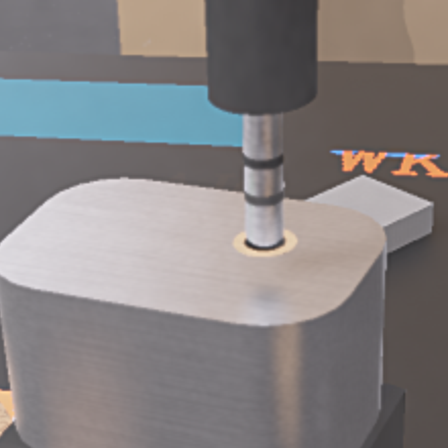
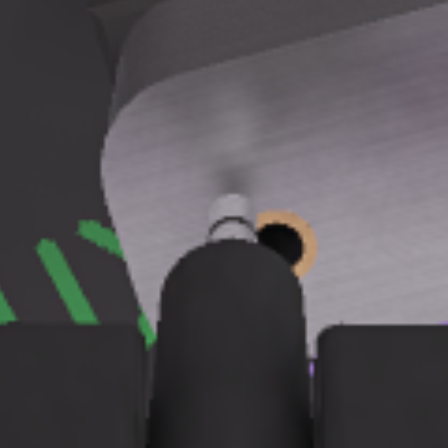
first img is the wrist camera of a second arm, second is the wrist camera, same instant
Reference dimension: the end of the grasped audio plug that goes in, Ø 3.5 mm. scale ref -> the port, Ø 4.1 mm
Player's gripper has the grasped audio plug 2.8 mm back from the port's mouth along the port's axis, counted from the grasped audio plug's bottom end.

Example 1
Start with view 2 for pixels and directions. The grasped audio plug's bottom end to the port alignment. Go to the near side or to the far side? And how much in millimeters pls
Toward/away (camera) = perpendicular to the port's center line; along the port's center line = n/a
Far side, 4.2 mm
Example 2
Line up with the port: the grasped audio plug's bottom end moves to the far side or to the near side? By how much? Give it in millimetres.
Far side, 4.2 mm
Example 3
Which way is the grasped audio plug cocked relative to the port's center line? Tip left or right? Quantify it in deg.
0°
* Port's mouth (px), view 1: (265, 241)
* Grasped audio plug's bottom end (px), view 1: (265, 240)
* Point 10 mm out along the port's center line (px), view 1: (263, 143)
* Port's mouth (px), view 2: (276, 247)
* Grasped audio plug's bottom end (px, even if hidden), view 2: (233, 213)
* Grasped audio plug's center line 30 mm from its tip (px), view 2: (229, 438)
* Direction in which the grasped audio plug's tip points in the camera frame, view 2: [-0.01, -0.24, 0.97]
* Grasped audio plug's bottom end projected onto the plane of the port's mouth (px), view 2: (233, 197)
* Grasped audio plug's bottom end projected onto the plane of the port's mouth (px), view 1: (265, 267)
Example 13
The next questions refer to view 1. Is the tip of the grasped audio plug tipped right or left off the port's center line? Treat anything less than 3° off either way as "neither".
neither
